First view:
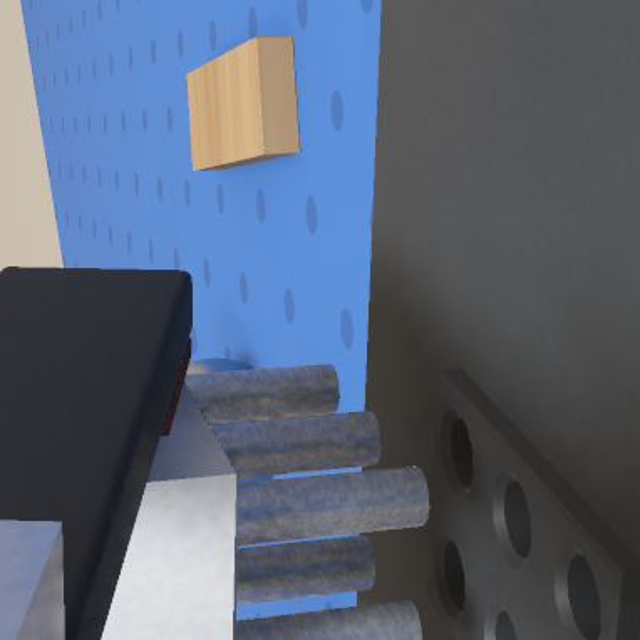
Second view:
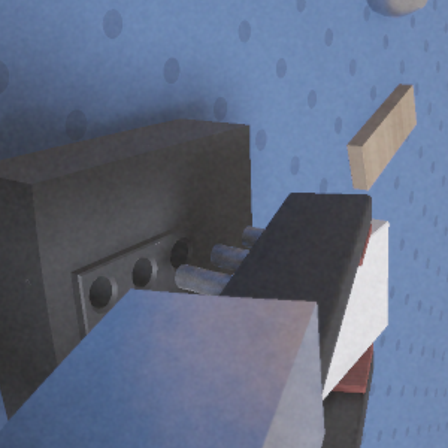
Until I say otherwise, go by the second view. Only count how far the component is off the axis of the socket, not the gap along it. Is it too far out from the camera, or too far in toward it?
Too far out from the camera, 14 mm.
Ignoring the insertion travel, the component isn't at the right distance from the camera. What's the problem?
It's too far from the camera.
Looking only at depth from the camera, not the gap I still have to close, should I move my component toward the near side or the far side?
Toward the near side.
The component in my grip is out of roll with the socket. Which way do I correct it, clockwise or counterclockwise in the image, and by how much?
Clockwise, by 3°.
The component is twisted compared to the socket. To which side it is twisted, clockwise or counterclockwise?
Counterclockwise
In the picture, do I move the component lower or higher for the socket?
Move it lower in the picture.
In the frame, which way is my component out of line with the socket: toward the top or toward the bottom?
top
